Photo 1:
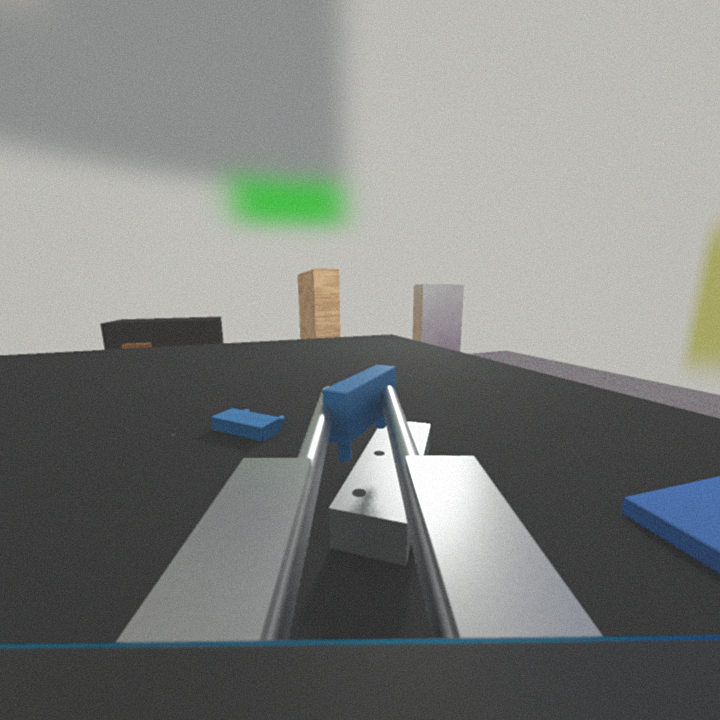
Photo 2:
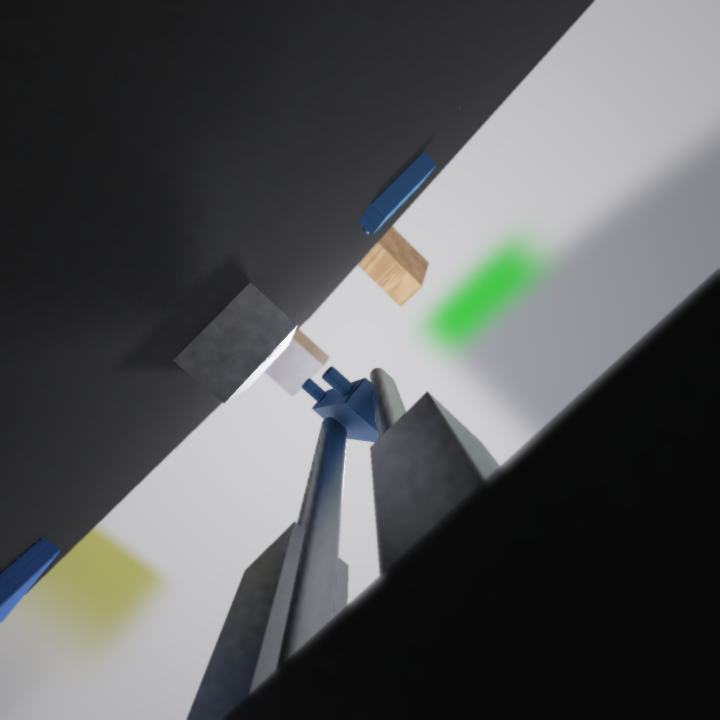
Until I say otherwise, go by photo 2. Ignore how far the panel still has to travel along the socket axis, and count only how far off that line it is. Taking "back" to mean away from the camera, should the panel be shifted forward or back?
back
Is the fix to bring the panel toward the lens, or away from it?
Away from the lens, 4.0 mm.
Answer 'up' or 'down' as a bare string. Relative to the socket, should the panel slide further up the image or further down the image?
down
